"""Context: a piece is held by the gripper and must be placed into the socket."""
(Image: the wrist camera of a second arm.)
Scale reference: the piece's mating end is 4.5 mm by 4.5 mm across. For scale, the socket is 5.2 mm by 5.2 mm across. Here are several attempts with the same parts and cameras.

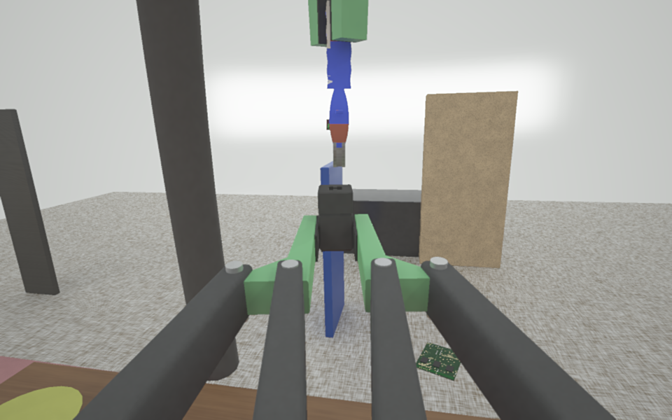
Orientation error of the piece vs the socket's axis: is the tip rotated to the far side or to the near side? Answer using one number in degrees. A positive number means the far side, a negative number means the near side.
0

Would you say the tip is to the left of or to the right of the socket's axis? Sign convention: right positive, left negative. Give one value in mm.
+1.6
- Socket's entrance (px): [335, 188]
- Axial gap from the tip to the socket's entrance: 8.5 mm

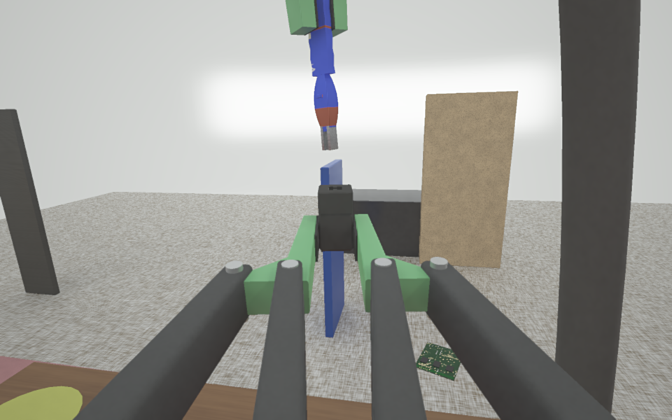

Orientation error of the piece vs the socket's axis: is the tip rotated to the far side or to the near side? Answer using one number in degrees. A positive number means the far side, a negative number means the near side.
-4

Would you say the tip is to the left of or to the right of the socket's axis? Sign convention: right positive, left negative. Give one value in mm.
-1.6
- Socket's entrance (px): [335, 188]
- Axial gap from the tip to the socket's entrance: 13.8 mm

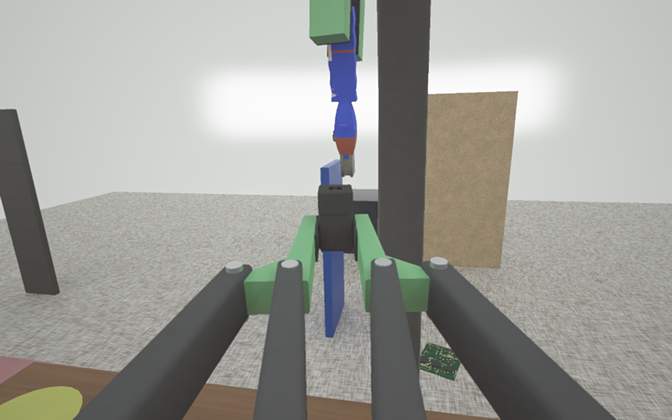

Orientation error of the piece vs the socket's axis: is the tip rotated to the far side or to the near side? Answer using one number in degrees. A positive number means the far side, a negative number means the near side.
+15

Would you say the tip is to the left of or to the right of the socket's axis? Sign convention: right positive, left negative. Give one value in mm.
+5.0
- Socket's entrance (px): [335, 188]
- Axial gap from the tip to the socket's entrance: 5.4 mm

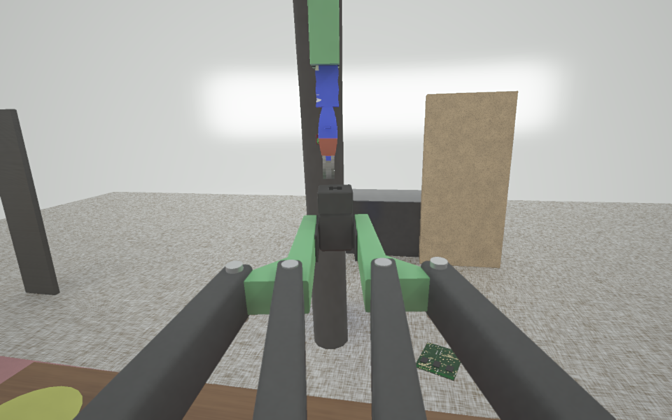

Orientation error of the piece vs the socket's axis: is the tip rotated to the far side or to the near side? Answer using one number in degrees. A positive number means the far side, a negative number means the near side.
-6

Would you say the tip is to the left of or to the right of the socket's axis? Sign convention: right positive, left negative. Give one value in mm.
-2.4
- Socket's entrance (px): [335, 188]
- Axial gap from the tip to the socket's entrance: 2.5 mm

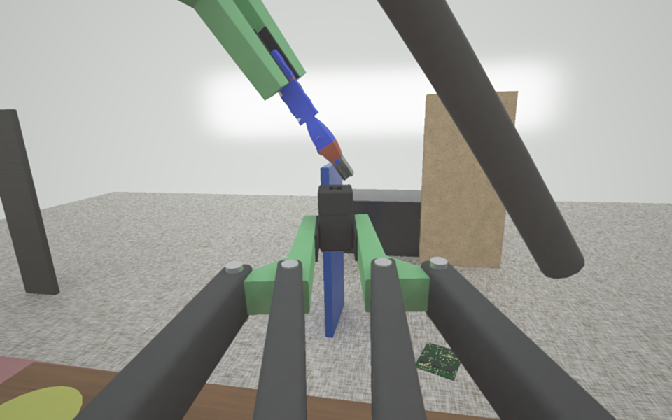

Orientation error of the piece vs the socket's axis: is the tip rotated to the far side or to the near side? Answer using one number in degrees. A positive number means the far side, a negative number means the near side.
+2

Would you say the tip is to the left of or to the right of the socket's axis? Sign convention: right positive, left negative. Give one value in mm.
+5.6
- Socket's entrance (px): [335, 188]
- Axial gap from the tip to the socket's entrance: 2.4 mm

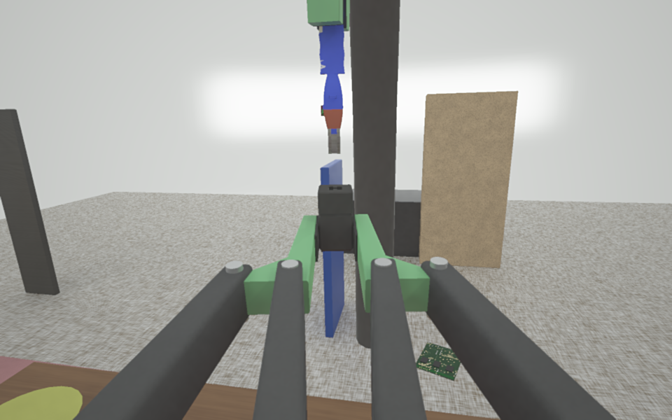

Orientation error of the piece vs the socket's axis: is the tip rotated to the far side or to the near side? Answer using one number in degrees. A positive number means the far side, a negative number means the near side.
0

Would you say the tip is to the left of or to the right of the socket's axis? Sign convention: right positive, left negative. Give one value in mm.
0.0
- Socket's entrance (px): [335, 188]
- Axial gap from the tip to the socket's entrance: 13.4 mm

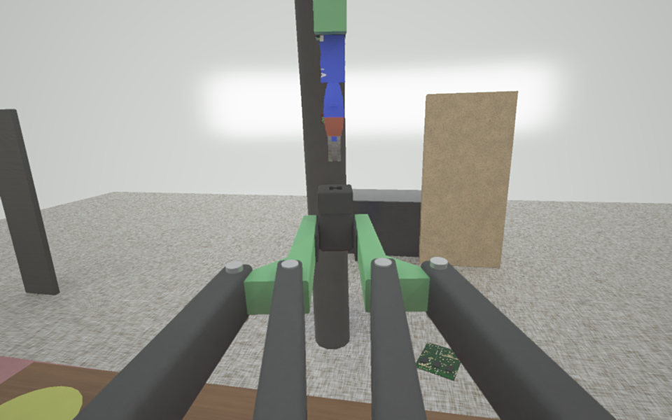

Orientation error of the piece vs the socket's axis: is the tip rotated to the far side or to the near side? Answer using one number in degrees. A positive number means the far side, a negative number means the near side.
0

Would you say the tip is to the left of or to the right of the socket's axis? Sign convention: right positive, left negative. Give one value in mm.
0.0
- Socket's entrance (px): [335, 188]
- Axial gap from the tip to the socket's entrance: 10.7 mm

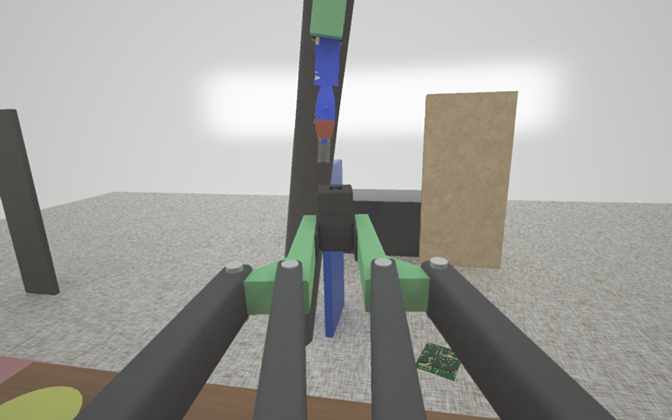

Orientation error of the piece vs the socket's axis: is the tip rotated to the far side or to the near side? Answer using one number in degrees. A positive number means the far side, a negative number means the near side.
+3

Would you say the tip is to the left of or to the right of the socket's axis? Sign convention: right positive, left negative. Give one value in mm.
-4.2
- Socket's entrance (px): [335, 188]
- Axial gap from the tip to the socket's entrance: 10.0 mm
